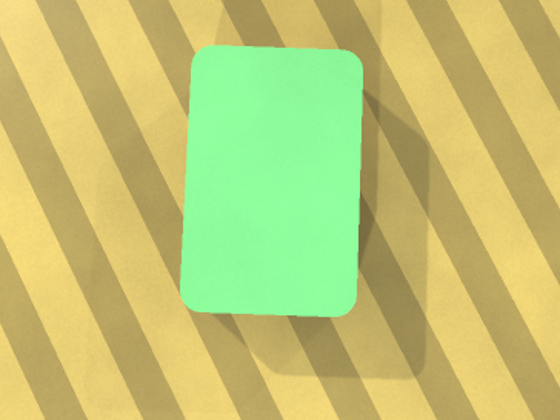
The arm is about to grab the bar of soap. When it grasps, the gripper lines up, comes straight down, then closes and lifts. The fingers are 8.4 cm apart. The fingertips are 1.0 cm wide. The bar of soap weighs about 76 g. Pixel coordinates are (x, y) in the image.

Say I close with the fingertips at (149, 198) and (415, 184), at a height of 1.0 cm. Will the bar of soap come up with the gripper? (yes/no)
yes
